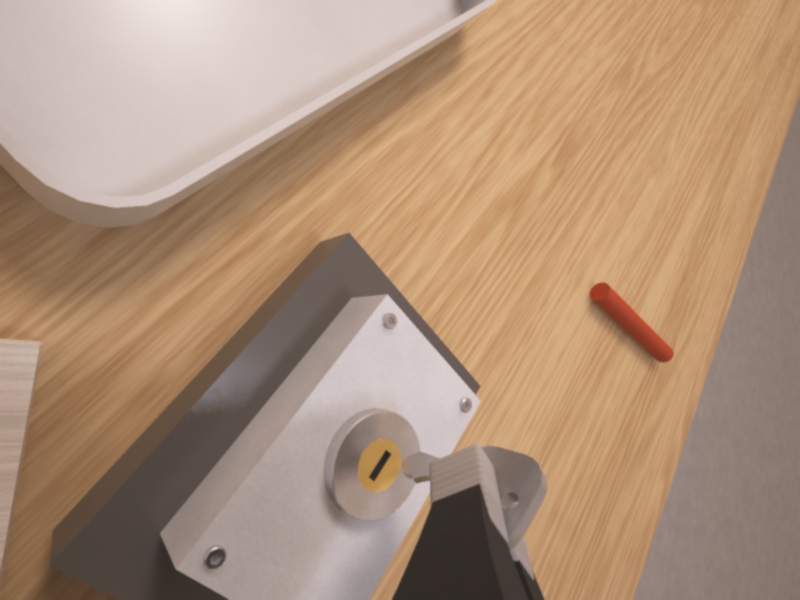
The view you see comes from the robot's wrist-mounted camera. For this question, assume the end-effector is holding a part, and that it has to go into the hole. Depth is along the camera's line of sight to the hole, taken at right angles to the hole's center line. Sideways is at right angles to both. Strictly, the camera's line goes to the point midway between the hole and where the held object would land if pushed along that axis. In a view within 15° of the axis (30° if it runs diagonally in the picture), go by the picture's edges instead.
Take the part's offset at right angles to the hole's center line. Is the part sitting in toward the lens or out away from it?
out
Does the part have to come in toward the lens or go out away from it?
in
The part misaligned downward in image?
No
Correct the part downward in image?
Yes
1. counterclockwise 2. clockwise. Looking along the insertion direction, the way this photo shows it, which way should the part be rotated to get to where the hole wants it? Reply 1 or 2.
1
